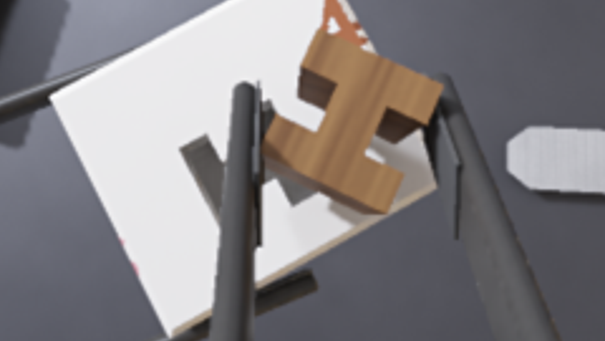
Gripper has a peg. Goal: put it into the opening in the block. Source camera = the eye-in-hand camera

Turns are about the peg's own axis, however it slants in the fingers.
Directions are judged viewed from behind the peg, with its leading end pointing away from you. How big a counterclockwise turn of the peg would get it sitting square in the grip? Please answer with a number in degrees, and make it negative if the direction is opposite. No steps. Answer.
28
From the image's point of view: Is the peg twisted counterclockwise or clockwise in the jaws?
Clockwise
